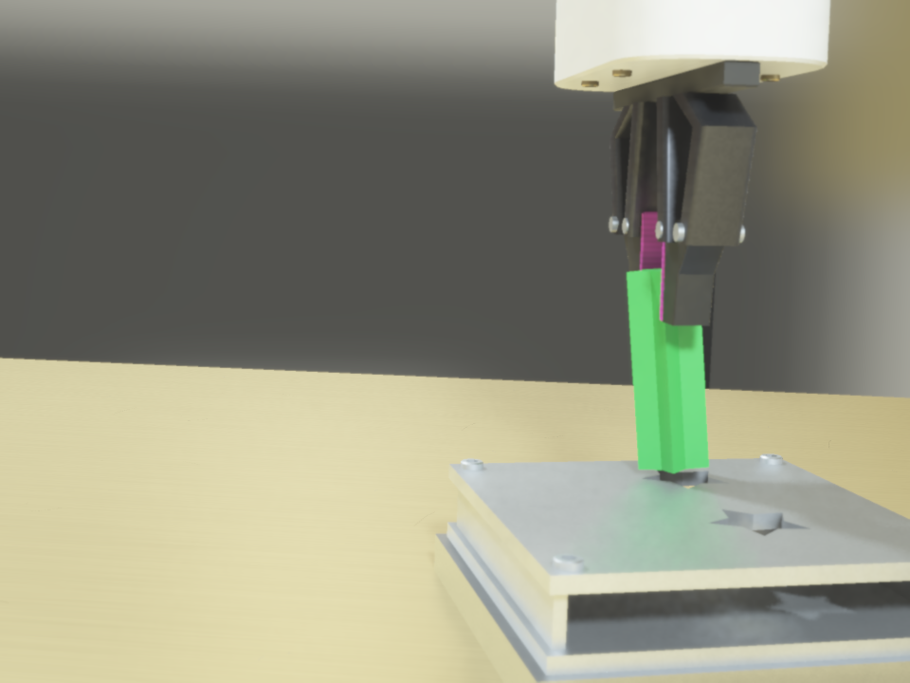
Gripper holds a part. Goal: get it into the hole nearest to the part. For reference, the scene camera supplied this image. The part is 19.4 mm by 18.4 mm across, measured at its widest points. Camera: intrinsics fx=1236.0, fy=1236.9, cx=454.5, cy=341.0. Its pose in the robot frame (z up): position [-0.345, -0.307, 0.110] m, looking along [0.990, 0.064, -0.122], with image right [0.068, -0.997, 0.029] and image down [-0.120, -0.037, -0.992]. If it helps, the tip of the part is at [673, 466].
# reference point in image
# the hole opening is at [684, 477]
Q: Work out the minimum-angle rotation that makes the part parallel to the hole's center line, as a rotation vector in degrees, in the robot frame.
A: [6, -2, 0]

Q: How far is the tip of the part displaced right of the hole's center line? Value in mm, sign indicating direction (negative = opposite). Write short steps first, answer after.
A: Bottom at [673, 466], hole at [684, 477]
Gap along the axis ≈ 2.8 mm
Pushed straight in, it lands at [673, 475]
Its miss has a component of 11.4 px left
Scale that way ≈ 3.63 px/mm
Offset = 11.4 / 3.63 = 3.1 mm
Answer: -3.1

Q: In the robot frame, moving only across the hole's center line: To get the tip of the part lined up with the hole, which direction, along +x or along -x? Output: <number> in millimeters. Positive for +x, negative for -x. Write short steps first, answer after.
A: Move right ≈ 3.2 mm, along [-0.12, -0.99, 0.00]
Move farther from the camera ≈ -1.3 mm, along [0.99, -0.12, 0.00]
x: 3.2 × -0.12 + -1.3 × 0.99 = -1.7 mm
Answer: -1.7

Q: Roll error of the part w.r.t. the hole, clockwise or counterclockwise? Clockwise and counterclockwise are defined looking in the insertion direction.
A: clockwise

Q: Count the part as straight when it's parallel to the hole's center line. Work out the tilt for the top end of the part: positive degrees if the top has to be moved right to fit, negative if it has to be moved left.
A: +6°

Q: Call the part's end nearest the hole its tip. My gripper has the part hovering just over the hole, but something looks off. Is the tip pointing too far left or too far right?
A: Too far right.

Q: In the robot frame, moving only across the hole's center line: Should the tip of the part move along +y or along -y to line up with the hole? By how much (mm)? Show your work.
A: Move right ≈ 3.2 mm, along [-0.12, -0.99, 0.00]
Move farther from the camera ≈ -1.3 mm, along [0.99, -0.12, 0.00]
y: 3.2 × -0.99 + -1.3 × -0.12 = -3.0 mm
Answer: 3.0 mm -y

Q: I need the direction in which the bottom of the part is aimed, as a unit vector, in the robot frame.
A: [-0.03, -0.10, -0.99]
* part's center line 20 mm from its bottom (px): [669, 395]
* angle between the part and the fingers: 6°
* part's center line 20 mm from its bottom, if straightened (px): [677, 395]
